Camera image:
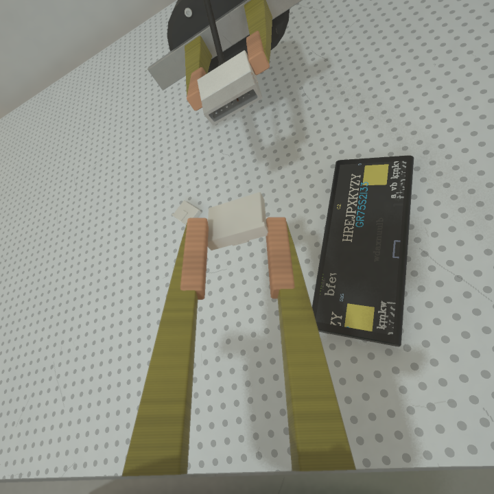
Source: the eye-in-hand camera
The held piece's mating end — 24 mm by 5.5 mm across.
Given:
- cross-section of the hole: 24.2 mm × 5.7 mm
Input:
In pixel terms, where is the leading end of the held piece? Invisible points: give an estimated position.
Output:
(236, 203)

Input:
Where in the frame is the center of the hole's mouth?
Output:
(232, 106)

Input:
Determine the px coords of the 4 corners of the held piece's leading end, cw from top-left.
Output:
(208, 207), (260, 191), (264, 199), (214, 215)

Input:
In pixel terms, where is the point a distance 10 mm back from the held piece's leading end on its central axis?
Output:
(236, 221)

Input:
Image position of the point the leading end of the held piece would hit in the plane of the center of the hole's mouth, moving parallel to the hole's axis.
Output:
(217, 118)

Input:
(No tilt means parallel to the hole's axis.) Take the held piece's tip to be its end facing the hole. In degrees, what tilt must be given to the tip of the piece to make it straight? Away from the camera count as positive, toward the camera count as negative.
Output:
-14°

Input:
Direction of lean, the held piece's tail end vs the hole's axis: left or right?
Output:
left

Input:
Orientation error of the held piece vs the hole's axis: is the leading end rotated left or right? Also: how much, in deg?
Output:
right, 8°

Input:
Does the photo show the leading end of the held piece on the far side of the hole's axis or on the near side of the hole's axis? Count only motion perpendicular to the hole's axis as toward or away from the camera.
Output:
far side

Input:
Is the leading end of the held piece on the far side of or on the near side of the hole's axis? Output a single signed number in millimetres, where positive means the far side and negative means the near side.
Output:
5

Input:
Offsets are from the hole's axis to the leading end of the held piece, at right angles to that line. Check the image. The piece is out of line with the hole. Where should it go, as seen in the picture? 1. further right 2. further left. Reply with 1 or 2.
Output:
1

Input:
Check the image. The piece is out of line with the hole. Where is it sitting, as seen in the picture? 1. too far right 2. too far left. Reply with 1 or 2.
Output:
2

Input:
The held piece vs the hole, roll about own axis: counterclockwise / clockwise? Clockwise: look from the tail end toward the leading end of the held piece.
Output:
clockwise

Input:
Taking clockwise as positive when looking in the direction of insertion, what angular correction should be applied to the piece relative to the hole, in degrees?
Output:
-5°

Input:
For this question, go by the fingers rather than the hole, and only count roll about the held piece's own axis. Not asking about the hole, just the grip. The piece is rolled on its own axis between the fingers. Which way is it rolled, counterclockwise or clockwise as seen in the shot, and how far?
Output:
Counterclockwise, 24°

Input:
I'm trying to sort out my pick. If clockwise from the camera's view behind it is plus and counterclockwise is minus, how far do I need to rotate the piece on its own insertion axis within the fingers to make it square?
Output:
24°
